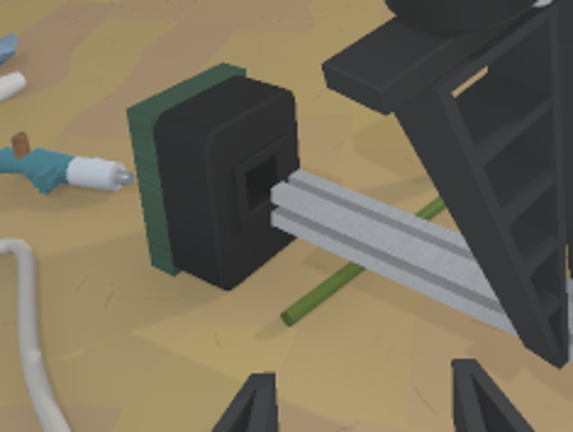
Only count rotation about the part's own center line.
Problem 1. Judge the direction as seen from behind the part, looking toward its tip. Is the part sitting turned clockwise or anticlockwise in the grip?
clockwise
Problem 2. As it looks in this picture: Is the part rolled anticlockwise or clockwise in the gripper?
clockwise
